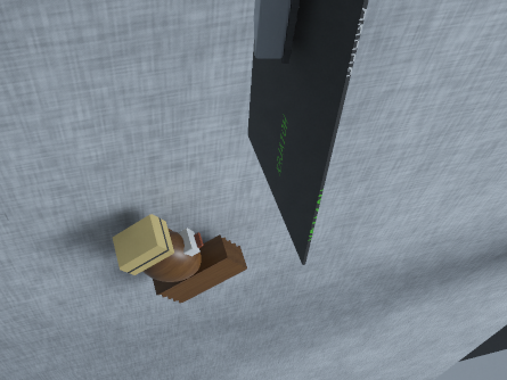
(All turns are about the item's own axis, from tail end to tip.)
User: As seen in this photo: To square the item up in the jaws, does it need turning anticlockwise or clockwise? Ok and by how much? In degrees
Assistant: clockwise, 15 degrees
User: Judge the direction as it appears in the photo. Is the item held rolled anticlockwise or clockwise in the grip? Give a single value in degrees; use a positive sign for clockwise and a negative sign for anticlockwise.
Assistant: -15
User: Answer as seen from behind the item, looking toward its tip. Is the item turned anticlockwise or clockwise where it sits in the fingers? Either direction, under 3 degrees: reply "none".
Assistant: anticlockwise
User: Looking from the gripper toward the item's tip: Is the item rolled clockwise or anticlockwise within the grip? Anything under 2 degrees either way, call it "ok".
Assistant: anticlockwise
